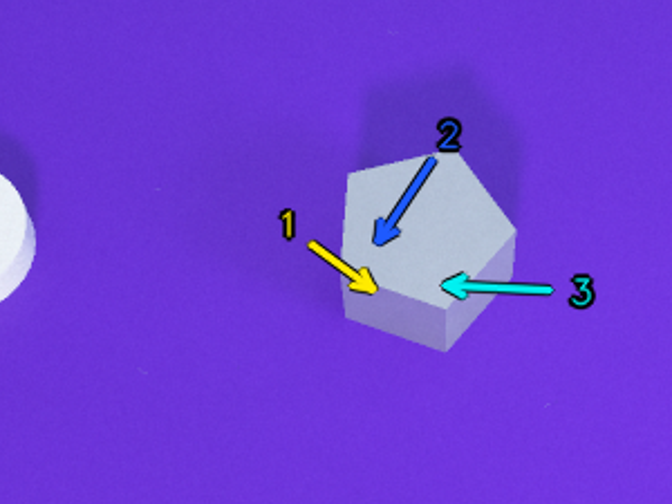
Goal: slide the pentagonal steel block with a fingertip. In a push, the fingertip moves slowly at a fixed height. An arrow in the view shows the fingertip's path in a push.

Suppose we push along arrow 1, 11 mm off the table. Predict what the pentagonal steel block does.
It slides, and turns counterclockwise by about 25° (seen from above).
